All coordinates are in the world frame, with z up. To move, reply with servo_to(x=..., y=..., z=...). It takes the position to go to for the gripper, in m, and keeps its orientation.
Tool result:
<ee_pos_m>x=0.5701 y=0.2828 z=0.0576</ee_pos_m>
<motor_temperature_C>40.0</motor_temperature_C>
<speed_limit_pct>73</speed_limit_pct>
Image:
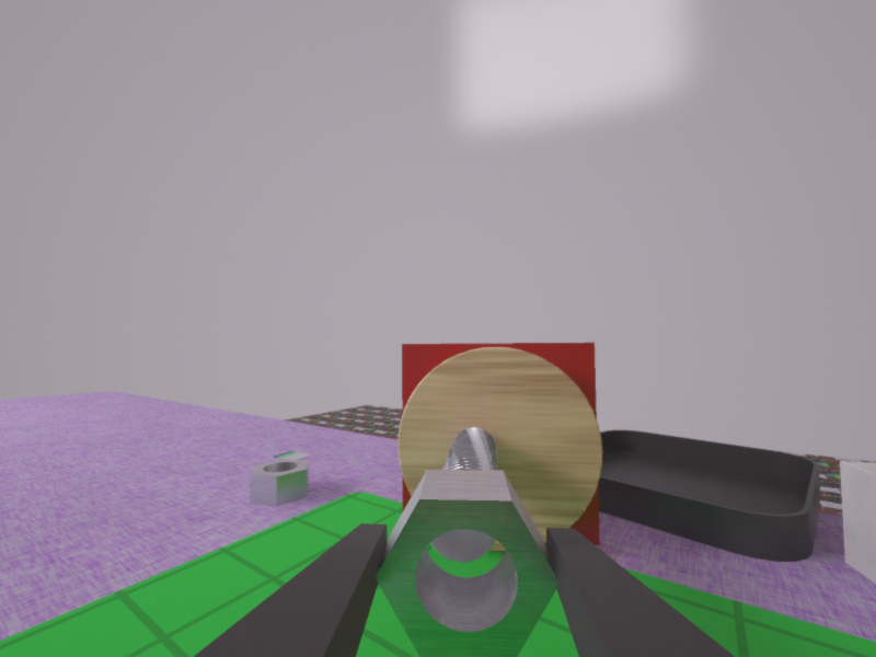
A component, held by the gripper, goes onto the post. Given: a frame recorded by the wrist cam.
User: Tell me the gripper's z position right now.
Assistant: 0.0576 m
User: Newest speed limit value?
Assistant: 73%
